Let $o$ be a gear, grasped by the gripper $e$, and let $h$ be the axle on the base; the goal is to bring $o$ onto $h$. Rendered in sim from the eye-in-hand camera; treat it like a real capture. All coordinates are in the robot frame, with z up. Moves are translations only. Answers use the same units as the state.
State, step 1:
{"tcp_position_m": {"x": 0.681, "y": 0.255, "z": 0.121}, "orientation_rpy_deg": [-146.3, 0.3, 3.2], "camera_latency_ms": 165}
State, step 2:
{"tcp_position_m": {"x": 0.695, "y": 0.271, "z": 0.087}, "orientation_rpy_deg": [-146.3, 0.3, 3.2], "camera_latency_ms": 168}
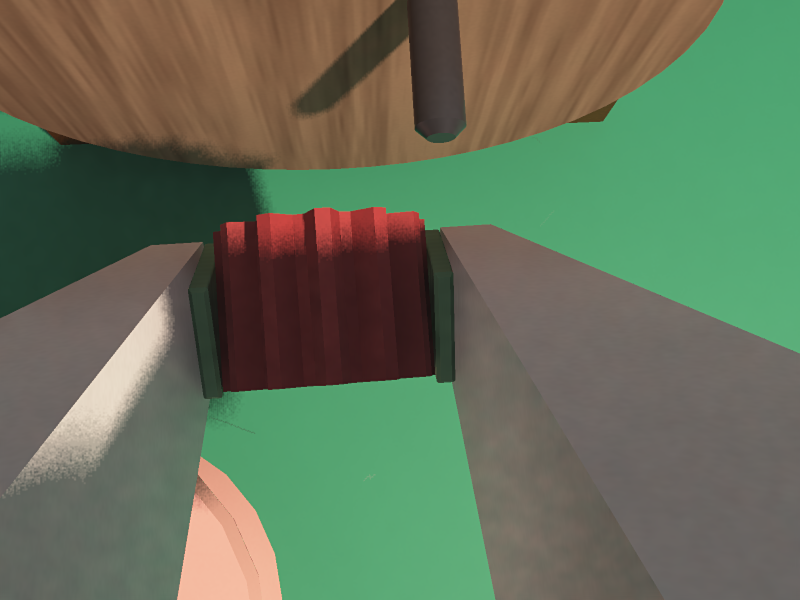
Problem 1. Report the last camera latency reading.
168 ms

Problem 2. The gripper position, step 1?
{"x": 0.681, "y": 0.255, "z": 0.121}

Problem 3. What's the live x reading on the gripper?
0.695
